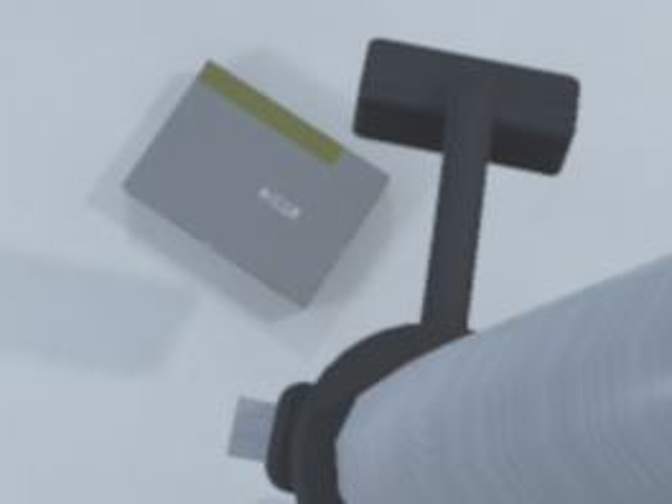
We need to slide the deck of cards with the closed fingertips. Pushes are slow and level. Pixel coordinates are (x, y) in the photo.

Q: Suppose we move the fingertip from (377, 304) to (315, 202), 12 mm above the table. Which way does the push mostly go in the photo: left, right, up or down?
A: up

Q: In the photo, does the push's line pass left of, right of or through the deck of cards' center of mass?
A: Right of it

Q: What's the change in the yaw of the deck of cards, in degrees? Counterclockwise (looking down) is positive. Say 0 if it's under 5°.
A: 15
